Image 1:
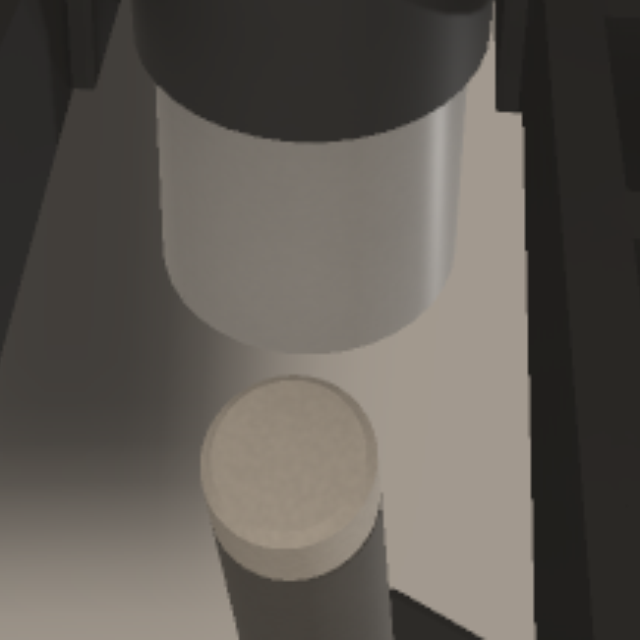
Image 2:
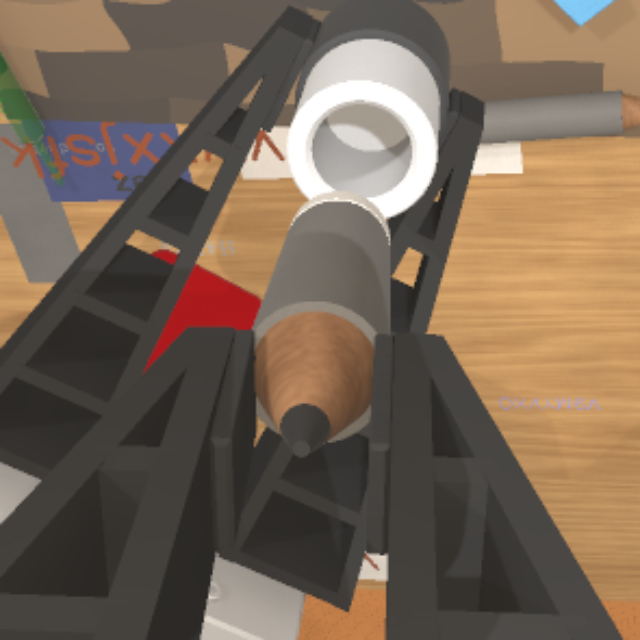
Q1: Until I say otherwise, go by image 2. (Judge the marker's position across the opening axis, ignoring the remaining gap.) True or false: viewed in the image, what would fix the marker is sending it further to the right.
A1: True
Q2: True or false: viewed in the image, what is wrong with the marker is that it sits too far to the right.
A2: False
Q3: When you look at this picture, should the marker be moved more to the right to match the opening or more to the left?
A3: right
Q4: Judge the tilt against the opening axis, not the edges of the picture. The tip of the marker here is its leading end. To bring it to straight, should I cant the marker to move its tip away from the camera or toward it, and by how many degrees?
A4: Tip toward the camera, 13°
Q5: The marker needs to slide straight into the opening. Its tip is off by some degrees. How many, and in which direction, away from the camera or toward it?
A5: 13 degrees, away from the camera.
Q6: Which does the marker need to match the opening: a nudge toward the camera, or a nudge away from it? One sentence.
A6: It needs a nudge toward the camera.
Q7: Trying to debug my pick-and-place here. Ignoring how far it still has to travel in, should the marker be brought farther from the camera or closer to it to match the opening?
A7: Closer
